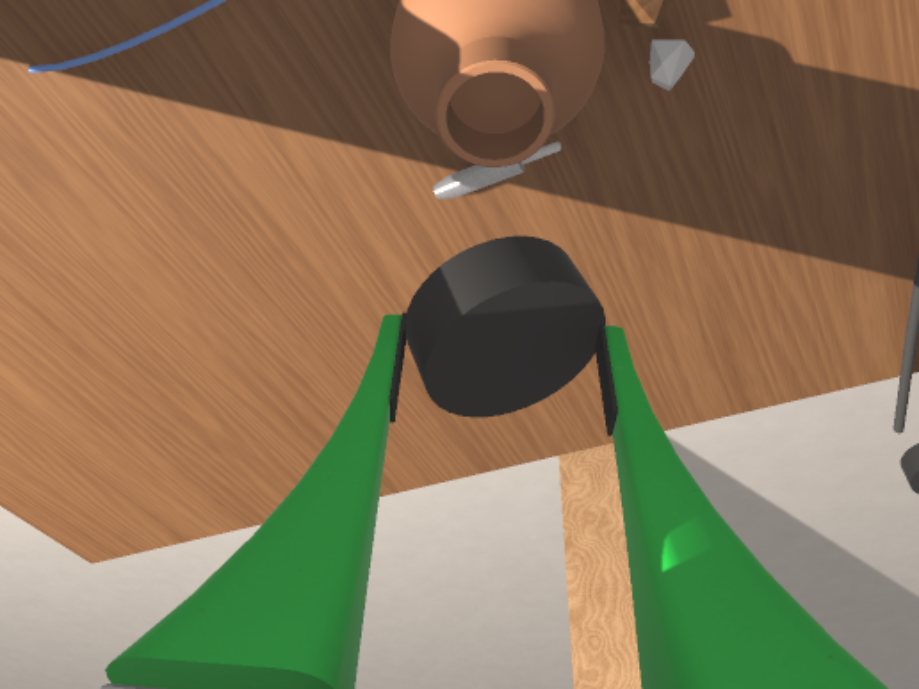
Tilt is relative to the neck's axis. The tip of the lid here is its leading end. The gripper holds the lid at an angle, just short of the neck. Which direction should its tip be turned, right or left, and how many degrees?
Right, 22 degrees
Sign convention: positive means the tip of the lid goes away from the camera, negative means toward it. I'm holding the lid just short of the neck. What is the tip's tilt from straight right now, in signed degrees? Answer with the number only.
-3
